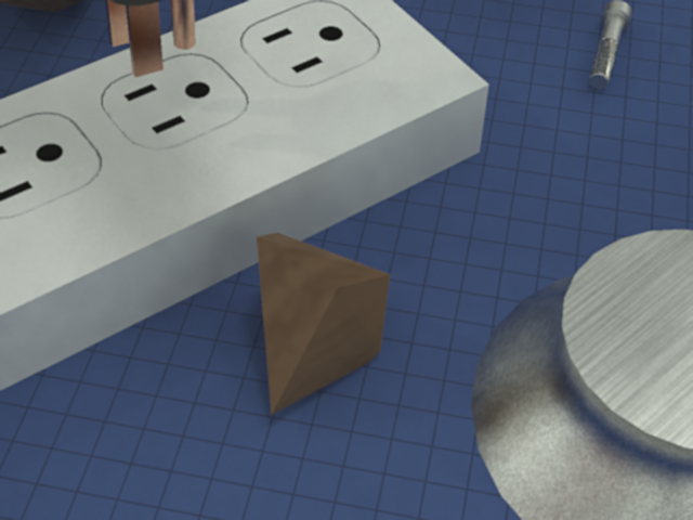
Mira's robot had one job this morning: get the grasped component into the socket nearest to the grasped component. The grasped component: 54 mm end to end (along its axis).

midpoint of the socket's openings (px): (174, 99)
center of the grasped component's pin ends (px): (159, 51)
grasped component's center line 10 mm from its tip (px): (156, 10)
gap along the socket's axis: 0.0147 m
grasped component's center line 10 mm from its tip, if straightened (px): (154, 13)
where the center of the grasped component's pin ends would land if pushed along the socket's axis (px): (165, 103)
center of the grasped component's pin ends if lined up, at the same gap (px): (168, 47)
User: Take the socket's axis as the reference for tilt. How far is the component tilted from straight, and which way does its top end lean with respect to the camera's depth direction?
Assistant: 5 degrees, top end away from the camera
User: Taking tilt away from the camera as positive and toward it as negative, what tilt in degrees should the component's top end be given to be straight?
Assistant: -5°
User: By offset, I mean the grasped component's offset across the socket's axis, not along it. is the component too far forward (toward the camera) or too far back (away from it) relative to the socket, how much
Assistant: too far forward, 1.0 mm
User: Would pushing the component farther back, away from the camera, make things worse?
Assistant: No
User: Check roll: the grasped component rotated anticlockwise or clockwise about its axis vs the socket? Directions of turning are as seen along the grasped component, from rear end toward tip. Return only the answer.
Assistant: clockwise
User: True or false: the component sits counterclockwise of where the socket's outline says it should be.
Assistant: False.
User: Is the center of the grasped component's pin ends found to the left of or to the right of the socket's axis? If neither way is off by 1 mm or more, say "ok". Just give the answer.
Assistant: left
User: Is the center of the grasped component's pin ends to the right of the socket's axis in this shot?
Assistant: no
